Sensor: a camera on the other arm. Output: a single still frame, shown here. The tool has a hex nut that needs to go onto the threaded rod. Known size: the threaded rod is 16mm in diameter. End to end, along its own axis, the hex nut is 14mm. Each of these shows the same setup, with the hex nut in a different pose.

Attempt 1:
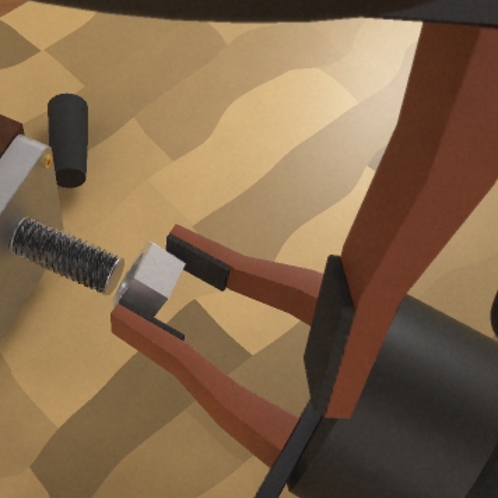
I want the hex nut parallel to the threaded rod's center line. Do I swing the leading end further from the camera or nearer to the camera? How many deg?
19° further
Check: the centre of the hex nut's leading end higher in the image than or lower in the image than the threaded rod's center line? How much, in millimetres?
4 mm higher
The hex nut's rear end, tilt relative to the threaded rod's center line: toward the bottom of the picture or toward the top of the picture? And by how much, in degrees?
7° down
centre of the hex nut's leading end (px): (131, 272)
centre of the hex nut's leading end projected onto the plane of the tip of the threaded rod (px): (114, 265)

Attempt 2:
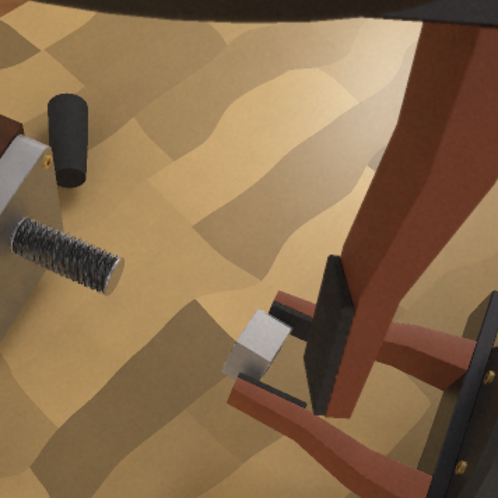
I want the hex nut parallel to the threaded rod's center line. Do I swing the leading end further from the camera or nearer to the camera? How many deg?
3° nearer
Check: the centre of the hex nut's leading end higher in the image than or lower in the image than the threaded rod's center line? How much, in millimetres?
2 mm lower
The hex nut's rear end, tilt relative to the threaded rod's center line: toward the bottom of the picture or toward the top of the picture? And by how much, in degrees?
7° down
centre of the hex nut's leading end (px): (241, 339)
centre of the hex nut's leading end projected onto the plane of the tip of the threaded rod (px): (115, 283)
